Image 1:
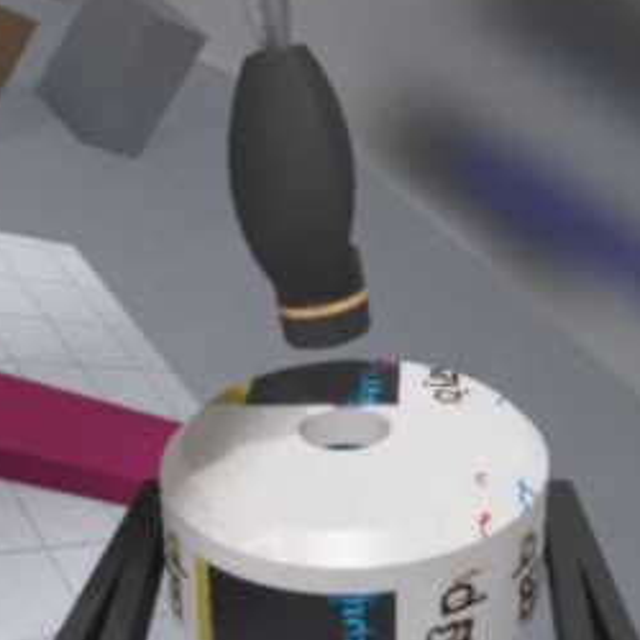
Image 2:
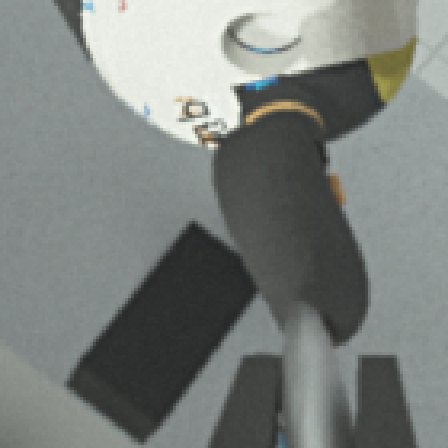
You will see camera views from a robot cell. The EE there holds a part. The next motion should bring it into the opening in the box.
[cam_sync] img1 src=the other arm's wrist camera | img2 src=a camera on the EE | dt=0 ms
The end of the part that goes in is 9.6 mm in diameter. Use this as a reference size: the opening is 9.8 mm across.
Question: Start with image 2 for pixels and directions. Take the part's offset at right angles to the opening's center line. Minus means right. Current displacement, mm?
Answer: -3.2 mm

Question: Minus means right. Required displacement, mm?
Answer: 3.2 mm

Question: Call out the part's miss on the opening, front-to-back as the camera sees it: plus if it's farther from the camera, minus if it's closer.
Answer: +2.3 mm

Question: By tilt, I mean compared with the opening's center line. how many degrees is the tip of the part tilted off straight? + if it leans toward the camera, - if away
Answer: -2.1°

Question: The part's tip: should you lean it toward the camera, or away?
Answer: toward

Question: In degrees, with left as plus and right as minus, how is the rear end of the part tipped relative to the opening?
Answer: -9.1°
